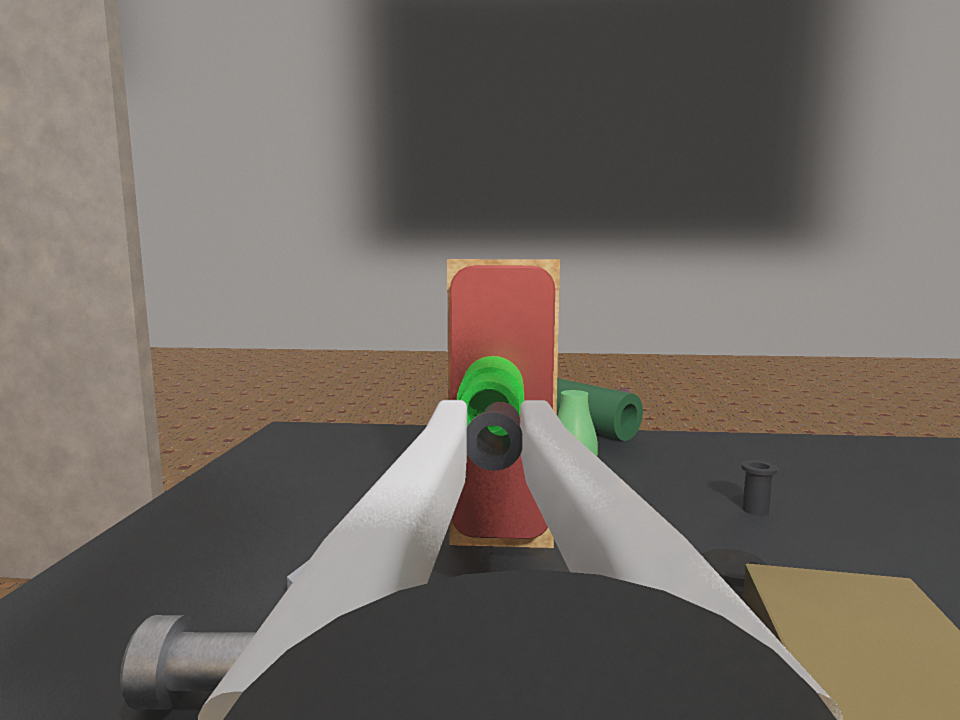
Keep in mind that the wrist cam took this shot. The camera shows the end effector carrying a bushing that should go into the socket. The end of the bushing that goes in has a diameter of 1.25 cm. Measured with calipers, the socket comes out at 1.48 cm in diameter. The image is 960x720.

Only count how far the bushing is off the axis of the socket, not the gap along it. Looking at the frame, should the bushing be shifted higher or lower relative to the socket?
Lower
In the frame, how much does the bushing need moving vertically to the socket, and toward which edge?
1 mm, toward the bottom edge
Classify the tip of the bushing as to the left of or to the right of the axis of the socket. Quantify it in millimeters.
right, 5 mm
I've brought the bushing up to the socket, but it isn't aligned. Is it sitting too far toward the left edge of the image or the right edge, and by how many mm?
The right edge, 5 mm
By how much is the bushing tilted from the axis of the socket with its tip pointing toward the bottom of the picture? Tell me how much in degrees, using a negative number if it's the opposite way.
+1
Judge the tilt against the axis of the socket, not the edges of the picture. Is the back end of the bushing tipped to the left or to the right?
left
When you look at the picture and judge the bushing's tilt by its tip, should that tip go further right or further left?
The tip should go further left.
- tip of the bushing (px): (500, 420)
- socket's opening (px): (488, 410)
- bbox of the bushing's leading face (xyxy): [481, 401, 520, 439]
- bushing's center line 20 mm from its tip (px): (494, 437)
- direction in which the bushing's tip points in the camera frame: [0.12, -0.15, 0.98]
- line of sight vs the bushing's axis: 15°
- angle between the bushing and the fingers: 7°
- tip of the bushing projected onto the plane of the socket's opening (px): (501, 408)
